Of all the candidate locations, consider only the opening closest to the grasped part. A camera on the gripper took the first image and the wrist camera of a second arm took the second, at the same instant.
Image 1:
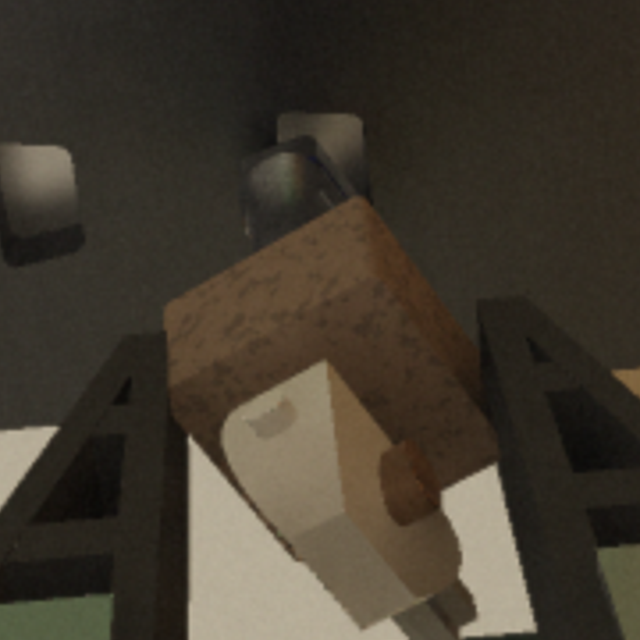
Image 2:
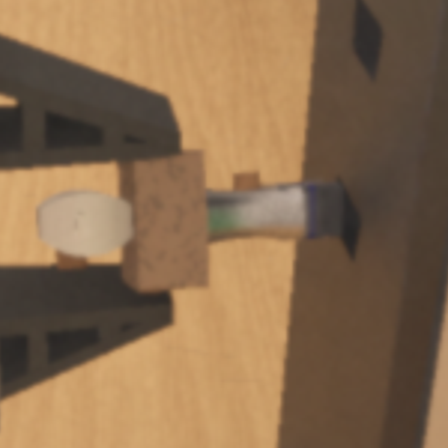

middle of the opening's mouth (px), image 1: [325, 173]
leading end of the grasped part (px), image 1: [308, 191]
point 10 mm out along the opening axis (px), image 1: [334, 236]
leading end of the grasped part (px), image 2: [331, 208]
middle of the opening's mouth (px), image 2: [346, 220]
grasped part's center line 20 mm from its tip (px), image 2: [195, 215]
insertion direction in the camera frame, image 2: [0.99, -0.06, 0.13]
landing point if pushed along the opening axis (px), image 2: [347, 207]
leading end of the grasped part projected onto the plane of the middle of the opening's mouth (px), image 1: [306, 178]
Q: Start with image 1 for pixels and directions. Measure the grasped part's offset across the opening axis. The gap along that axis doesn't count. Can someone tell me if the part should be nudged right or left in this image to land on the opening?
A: It should be nudged right.
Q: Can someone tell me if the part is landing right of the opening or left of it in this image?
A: It's landing left of it.
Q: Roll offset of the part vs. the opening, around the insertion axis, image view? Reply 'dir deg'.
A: ccw 27
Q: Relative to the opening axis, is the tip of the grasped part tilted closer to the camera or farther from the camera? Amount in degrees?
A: 0 degrees
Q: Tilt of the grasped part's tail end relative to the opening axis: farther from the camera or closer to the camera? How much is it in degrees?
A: 0 degrees
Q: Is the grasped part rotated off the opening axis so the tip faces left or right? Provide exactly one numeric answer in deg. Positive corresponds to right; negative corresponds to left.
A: 0
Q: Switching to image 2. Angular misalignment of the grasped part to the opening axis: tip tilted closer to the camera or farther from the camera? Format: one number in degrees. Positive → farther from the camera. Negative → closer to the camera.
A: 0
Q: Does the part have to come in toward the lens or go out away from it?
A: out
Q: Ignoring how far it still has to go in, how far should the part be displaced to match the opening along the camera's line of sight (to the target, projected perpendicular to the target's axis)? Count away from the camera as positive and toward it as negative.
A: +0.7 mm
